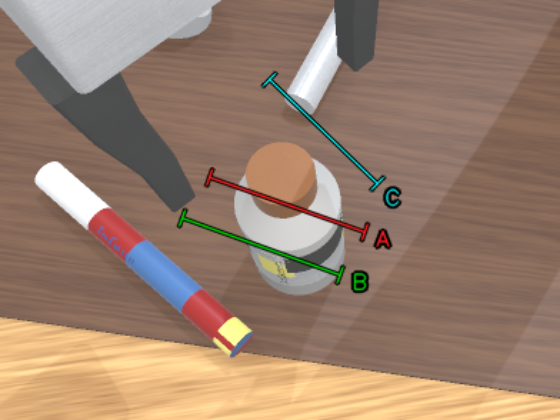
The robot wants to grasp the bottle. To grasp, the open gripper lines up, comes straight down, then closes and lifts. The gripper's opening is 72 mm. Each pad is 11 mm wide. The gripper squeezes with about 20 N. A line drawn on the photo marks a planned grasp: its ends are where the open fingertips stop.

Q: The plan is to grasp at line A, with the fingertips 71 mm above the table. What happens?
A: It's held firmly, and lifts cleanly.
